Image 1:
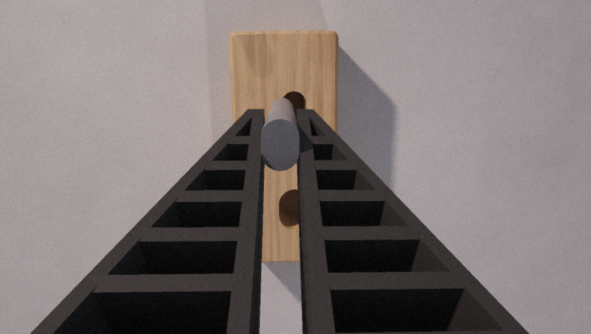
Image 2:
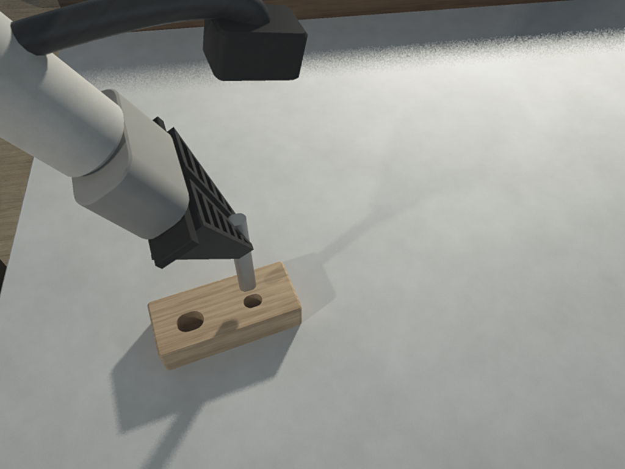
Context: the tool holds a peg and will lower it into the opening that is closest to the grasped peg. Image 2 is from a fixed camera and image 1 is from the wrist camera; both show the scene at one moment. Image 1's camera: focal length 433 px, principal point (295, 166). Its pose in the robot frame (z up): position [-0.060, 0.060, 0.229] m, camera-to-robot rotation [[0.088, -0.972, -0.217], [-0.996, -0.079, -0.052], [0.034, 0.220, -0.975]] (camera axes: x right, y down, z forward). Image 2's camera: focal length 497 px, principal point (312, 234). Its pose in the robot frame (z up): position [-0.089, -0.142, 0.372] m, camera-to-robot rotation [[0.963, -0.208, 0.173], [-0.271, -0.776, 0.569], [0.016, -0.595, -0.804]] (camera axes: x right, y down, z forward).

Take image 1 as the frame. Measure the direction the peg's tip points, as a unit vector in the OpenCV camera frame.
[-0.03, -0.22, 0.98]
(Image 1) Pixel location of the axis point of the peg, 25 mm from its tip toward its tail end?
(281, 119)
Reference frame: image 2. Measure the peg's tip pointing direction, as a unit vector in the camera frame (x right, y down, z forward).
[-0.01, 0.60, 0.80]
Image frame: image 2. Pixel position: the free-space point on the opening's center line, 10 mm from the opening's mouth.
(251, 294)
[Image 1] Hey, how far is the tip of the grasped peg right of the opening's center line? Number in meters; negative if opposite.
-0.0057
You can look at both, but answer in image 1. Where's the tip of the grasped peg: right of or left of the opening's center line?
left
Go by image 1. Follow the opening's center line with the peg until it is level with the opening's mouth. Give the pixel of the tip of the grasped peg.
(281, 109)
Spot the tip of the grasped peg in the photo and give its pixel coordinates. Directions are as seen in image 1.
(281, 113)
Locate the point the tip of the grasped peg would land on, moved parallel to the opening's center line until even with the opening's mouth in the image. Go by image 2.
(249, 295)
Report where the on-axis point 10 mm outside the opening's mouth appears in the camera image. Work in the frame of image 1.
(294, 109)
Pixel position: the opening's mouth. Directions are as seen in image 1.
(293, 107)
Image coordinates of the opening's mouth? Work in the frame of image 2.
(252, 300)
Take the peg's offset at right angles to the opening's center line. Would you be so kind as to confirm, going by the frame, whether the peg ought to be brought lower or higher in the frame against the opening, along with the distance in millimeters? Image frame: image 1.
Higher, 1.1 mm
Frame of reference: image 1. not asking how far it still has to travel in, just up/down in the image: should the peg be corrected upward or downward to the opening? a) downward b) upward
b
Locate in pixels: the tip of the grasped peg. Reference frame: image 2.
(247, 285)
